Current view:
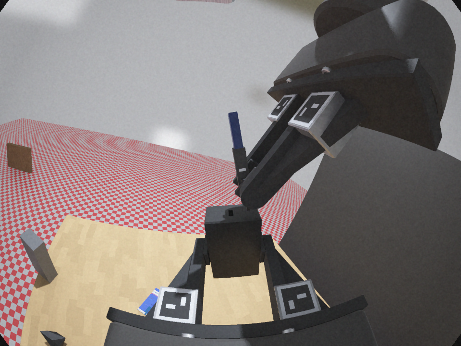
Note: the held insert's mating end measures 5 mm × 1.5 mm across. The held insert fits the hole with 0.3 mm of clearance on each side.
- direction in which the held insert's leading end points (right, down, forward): [0.17, 0.96, 0.23]
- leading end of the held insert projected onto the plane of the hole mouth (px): (248, 214)
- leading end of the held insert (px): (247, 208)
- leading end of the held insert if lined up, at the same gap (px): (230, 207)

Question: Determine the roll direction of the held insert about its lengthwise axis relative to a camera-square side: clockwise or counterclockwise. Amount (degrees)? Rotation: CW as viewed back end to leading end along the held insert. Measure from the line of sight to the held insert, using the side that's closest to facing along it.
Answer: Hard to tell from this view: probably between 6° clockwise and 38° counterclockwise. I'd look again from closer, or from another side.

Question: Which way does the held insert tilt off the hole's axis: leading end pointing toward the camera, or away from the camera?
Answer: toward

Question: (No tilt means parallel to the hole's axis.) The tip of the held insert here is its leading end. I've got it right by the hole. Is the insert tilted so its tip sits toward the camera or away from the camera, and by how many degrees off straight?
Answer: Tip toward the camera, 4°
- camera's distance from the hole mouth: 8.6 cm

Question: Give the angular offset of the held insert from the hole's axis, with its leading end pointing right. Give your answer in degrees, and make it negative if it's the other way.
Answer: 7

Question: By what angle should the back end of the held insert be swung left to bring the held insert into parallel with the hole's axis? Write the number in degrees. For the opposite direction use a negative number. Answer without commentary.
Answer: -7

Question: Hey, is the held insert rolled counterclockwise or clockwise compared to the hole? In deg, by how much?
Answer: Unclear from this view: somewhere between 28° clockwise and 16° counterclockwise. I'd look again from closer, or from another side.
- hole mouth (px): (230, 212)

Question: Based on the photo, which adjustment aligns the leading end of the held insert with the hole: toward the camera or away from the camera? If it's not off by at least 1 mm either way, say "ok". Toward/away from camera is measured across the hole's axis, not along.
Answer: away

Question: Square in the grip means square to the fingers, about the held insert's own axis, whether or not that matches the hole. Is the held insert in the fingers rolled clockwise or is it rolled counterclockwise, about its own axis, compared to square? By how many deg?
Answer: Unclear from this view: somewhere between 17° clockwise and 27° counterclockwise. A closer look or another angle would help.
